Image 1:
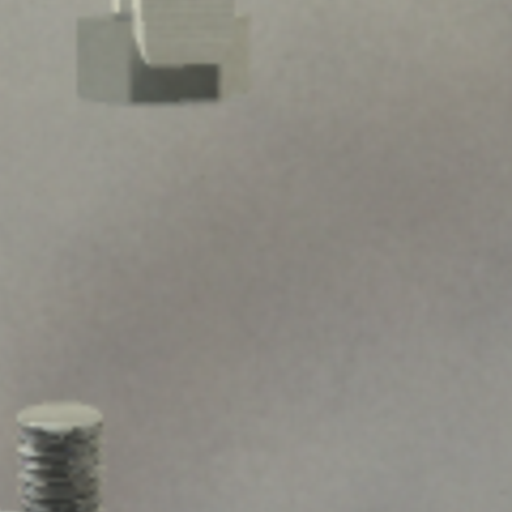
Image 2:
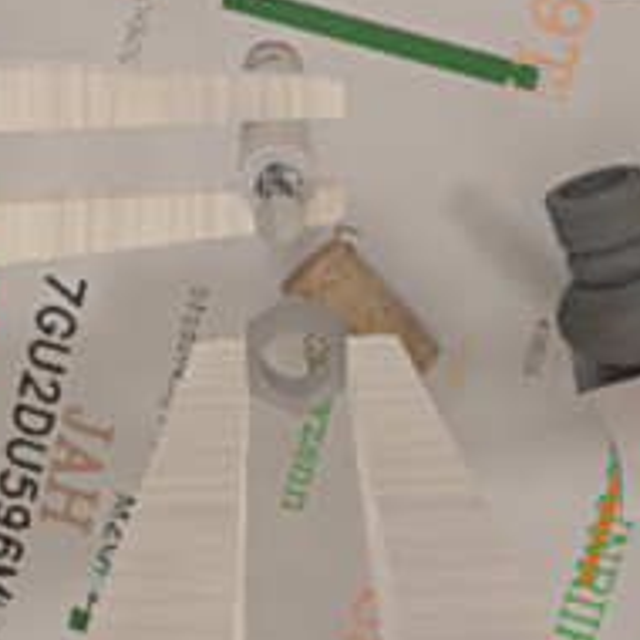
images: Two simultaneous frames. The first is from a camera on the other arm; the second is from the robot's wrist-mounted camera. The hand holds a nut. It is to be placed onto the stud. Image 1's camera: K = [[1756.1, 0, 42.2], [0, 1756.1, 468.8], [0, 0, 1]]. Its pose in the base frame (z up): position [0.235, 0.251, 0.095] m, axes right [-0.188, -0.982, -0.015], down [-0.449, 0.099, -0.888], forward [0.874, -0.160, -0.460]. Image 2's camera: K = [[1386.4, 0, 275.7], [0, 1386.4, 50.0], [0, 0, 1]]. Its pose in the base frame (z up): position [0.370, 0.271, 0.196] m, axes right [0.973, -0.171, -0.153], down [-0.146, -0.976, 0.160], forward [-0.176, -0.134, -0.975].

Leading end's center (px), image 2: [295, 344]
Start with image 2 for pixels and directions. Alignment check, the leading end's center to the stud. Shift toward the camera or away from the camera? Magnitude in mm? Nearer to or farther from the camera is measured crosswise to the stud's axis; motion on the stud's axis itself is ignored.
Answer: Toward, 7.1 mm
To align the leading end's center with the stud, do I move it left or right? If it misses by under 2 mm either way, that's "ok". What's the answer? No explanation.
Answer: ok
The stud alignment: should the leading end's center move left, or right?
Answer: Left
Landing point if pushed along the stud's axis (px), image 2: [291, 278]
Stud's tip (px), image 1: [59, 413]
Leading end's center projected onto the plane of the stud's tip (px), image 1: [162, 406]
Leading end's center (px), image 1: [163, 98]
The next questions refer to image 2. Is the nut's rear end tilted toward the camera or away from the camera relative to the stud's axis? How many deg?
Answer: 0°
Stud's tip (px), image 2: [279, 219]
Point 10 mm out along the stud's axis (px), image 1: [57, 266]
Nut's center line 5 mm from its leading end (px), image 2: [296, 363]
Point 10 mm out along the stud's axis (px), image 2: [281, 246]
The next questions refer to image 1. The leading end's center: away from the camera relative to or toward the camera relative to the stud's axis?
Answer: Away
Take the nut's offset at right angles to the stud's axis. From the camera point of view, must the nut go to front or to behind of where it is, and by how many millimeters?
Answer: To front, 1.6 mm
